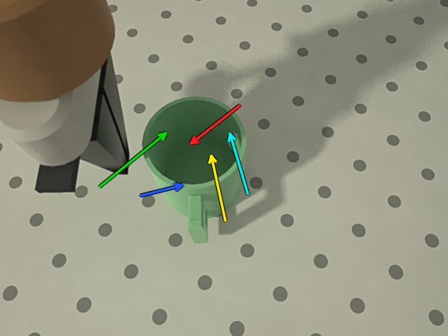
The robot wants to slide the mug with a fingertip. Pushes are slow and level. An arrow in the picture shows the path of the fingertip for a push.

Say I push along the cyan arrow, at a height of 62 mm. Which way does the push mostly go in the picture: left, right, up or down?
up

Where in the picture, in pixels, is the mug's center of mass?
(199, 170)

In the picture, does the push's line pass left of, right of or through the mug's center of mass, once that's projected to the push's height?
Right of it

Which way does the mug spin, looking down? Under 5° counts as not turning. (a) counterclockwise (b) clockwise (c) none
a
